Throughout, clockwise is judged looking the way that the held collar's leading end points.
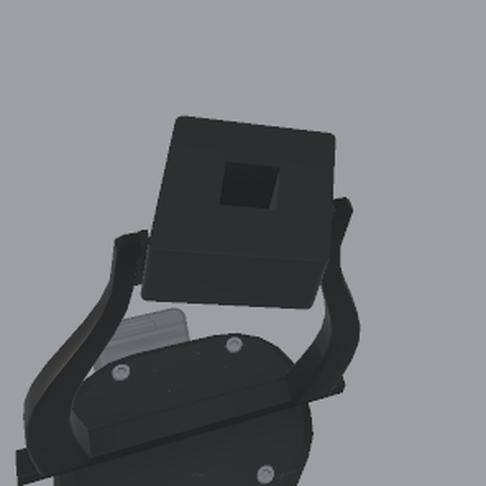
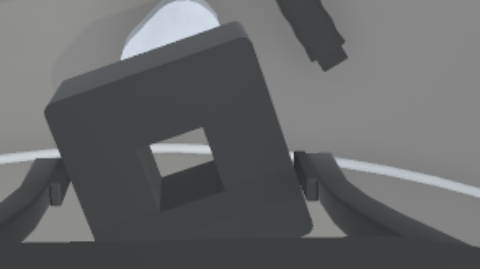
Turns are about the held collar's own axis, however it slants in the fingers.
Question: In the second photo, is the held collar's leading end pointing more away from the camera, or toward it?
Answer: Away
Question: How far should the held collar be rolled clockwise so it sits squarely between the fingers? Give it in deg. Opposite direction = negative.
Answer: +18
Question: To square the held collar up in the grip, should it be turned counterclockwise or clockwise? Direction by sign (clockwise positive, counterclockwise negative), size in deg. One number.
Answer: +18
